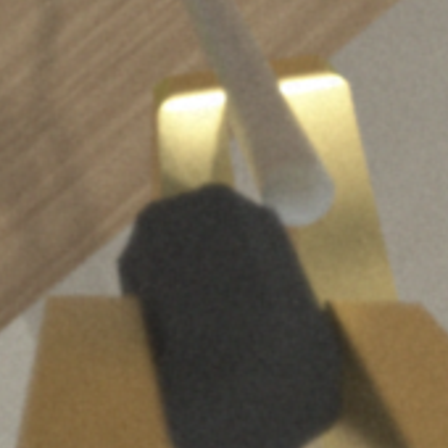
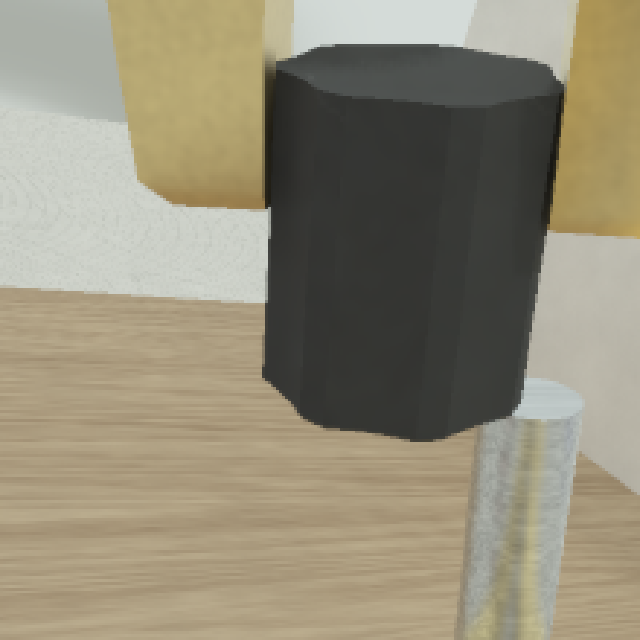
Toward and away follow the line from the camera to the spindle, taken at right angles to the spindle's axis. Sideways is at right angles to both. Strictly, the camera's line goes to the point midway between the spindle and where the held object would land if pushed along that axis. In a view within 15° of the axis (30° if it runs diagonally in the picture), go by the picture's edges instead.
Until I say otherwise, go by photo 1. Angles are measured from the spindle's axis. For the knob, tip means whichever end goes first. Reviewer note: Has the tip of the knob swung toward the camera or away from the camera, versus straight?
The tip has swung 2.2° toward the camera.
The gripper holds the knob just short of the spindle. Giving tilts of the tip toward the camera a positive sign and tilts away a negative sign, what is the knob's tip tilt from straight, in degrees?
+2.2°
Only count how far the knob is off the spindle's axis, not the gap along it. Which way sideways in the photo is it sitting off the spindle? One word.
left
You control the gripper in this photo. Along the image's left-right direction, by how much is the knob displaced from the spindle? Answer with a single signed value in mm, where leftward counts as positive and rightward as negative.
+9.4 mm
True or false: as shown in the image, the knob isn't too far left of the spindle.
False
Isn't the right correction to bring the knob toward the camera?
Yes
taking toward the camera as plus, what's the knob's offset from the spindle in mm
-1.3 mm
